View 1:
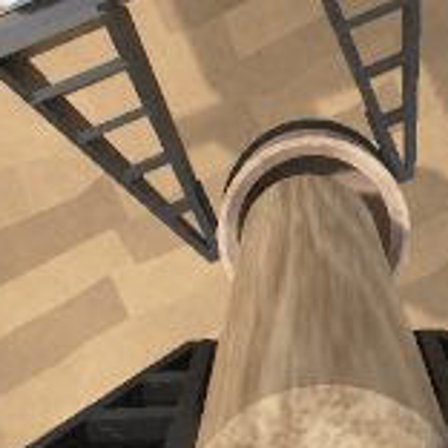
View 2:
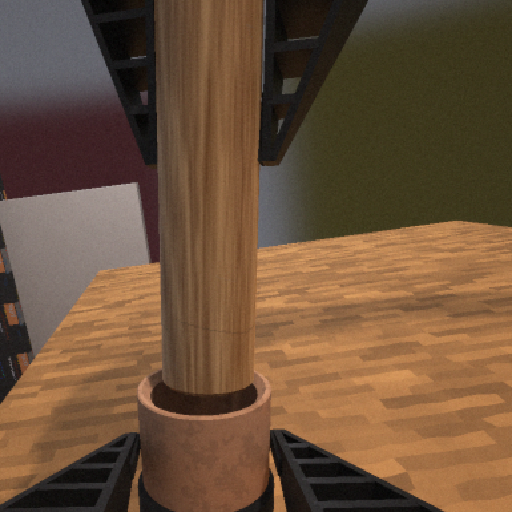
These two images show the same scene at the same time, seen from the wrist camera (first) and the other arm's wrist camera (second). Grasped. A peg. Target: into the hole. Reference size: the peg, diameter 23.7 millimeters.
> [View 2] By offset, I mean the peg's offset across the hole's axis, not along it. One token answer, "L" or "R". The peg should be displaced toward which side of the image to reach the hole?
L
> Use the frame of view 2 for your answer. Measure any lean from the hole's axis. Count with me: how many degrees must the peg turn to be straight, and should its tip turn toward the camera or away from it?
4 degrees, away from the camera.
